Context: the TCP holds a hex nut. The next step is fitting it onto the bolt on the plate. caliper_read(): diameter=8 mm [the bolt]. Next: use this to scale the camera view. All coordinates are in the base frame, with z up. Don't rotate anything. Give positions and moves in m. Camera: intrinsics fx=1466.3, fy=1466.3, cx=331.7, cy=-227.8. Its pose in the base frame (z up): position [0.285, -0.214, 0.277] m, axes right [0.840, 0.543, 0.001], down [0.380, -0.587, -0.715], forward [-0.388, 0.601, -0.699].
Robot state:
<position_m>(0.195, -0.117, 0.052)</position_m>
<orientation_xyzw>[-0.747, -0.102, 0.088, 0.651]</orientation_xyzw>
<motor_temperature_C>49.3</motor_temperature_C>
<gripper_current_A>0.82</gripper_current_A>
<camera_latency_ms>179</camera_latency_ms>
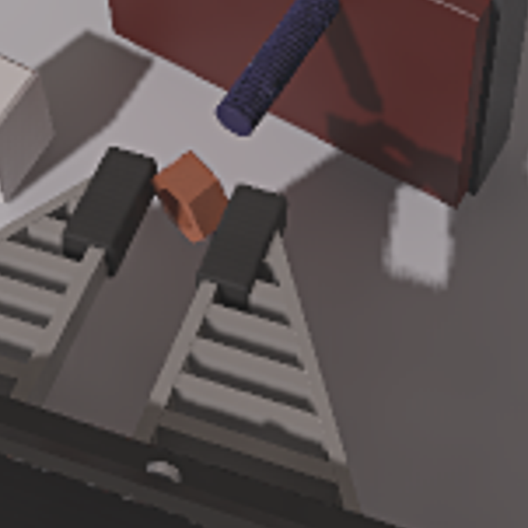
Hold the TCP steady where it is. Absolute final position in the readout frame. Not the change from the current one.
(0.195, -0.117, 0.052)
